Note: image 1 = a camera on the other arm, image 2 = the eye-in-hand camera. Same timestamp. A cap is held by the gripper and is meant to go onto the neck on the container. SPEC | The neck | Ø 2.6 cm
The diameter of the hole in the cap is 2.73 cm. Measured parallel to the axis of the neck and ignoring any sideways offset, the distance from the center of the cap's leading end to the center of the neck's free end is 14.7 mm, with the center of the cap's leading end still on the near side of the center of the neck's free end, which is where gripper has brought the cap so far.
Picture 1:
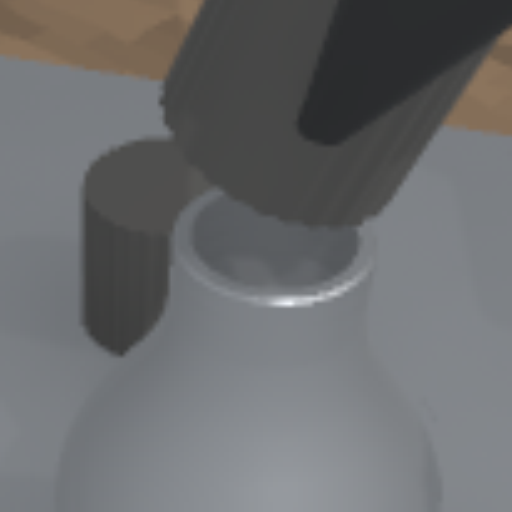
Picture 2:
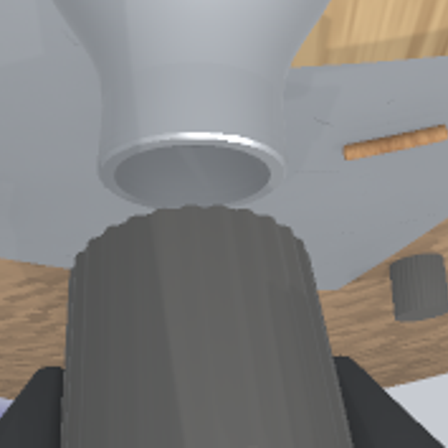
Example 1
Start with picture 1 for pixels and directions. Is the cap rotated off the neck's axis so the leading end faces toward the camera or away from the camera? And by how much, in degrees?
away, 2°
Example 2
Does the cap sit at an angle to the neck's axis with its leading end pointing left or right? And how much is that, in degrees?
left, 20°
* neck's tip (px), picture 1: [274, 236]
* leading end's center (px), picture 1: [278, 137]
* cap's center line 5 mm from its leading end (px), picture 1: [296, 105]
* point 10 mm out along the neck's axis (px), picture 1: [282, 170]
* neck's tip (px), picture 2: [192, 178]
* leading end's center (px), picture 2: [190, 281]
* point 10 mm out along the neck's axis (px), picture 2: [191, 246]
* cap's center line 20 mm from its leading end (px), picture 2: [202, 415]
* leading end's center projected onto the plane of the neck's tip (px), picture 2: [191, 181]
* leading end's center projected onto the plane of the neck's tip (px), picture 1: [267, 235]
